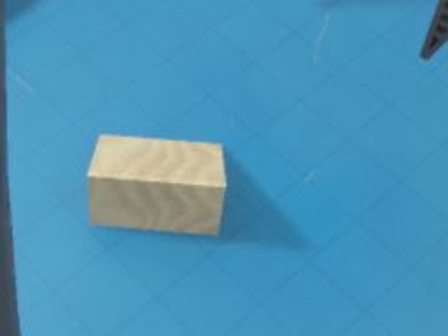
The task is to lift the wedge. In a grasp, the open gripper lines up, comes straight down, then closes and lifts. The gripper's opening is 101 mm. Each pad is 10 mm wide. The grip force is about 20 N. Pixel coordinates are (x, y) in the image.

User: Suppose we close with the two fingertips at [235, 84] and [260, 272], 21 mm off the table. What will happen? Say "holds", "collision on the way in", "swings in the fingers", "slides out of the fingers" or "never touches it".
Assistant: never touches it
